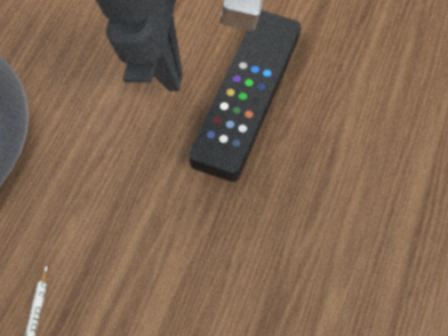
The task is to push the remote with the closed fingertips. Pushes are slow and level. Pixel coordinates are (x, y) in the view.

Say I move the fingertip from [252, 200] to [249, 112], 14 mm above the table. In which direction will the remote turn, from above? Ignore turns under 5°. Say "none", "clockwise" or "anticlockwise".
clockwise
